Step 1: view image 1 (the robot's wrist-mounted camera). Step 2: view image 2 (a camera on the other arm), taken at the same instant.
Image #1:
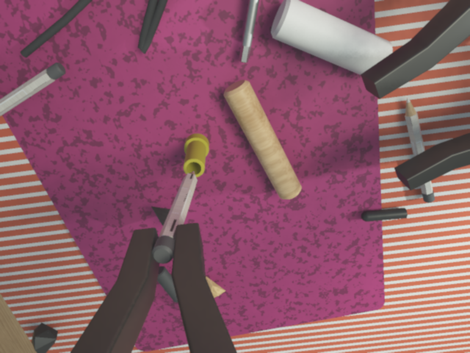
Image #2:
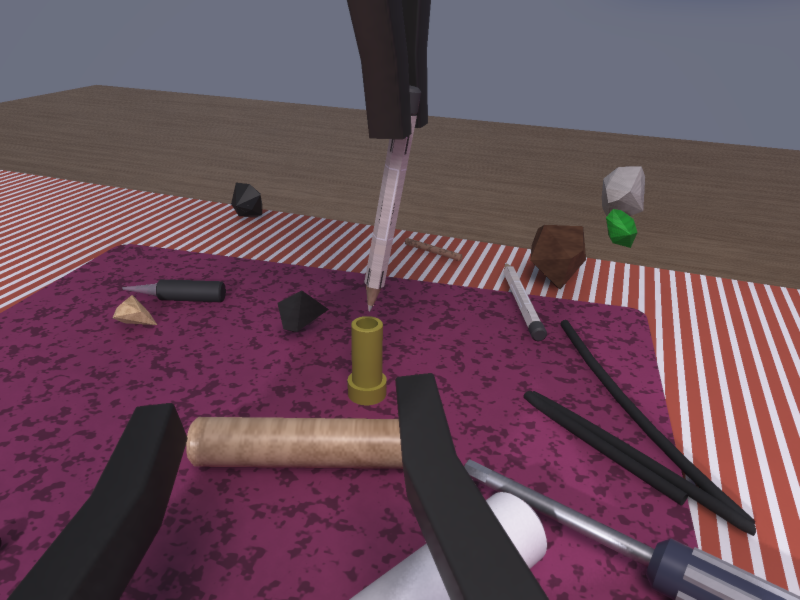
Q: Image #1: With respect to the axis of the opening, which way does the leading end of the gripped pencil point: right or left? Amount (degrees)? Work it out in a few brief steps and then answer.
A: Leading end at (193, 171)
50 mm back along its center line: (180, 206)
If it were straight, that would be at (187, 219)
The difference has a component of 8.3 px left
At about 1.98 px/mm, that's 8.3 / 1.98 = 4.2 mm
Its tail end leans asin(4.2 / 50) = 5° that way, so its leading end points right
=> Right, 5°

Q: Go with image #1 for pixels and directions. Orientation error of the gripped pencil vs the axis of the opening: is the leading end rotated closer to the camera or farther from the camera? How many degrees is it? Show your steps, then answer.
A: If it were straight, the gripped pencil would be seen about 29° from end-on
It's seen about 22° from end-on
Its tail end leans 29 - 22 = 7° closer to the camera, so its leading end points farther from the camera
=> Farther, 7°

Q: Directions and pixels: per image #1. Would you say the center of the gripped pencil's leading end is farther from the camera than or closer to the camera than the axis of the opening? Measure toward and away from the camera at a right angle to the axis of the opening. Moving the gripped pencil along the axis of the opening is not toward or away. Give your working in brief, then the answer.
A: Image #1: leading end at (193, 171), opening at (193, 168)
Image #2: leading end at (369, 310), opening at (367, 323)
Let g be the gap along the axis, d the offset away from image #1's camera, and s the offset to the right in image #1
s ≈ -0.1 mm
In image #1 it looks 2.2 mm out along the axis: 0.48 g + 0.88 d = 2.2
In image #2 it looks 5.5 mm out along the axis: 0.87 g + 0.31 d - 0.38 s = 5.5
Solving: g = 6.7 mm, d = -1.1 mm
=> Closer
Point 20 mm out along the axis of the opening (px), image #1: (191, 184)
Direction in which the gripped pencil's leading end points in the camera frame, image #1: [0.03, -0.36, 0.93]
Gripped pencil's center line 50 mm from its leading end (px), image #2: (389, 201)
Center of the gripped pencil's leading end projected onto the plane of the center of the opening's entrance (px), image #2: (369, 324)
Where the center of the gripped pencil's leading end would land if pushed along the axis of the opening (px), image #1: (194, 166)
